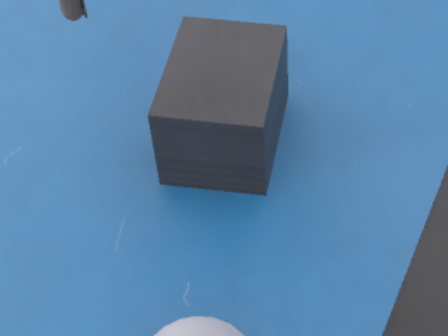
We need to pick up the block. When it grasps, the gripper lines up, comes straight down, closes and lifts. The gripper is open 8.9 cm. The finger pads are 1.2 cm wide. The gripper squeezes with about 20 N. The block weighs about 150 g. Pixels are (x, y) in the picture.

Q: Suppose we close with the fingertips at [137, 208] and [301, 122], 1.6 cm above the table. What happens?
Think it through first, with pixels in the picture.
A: Way in: clear.
The fingers overlap it by 3.1 cm from their tips.
They meet a corner or a slope.
That's too steep for friction to hold.
Answer: It slips out as the fingers close.
